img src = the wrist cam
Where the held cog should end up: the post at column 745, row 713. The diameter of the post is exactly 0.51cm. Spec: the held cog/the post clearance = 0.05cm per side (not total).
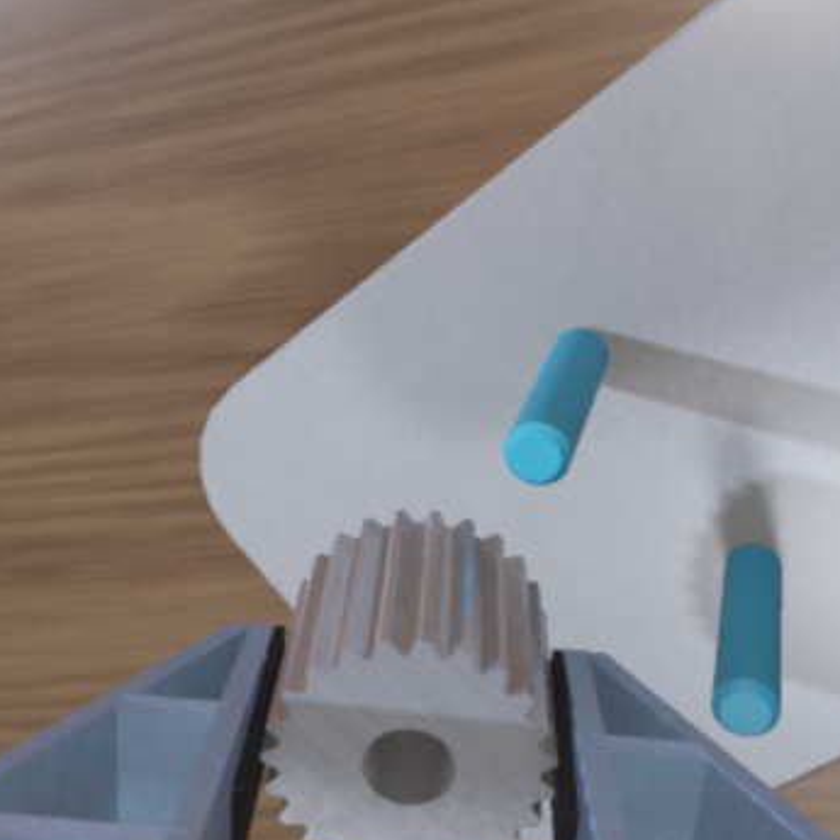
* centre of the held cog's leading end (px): [420, 620]
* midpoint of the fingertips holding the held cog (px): [416, 669]
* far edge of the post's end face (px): [738, 733]
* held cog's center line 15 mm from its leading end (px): [410, 747]
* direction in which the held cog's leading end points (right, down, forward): [0.04, -0.36, 0.93]
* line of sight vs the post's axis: 35 degrees
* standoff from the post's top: 2.2 mm
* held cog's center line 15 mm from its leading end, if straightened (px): [361, 739]
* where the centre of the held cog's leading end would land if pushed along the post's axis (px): [427, 605]
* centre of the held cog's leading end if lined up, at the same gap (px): [744, 731]
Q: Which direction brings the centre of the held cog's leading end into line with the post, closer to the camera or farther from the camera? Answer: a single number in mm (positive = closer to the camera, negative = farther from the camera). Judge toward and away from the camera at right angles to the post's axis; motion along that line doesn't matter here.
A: -1.0
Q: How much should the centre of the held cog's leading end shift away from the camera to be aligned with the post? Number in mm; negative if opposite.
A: 1.0
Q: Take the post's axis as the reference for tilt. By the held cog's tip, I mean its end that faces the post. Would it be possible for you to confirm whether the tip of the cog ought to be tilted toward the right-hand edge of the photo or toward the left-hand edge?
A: It ought to be tilted toward the right-hand edge.
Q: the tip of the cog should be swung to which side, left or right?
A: right
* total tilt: 13 degrees
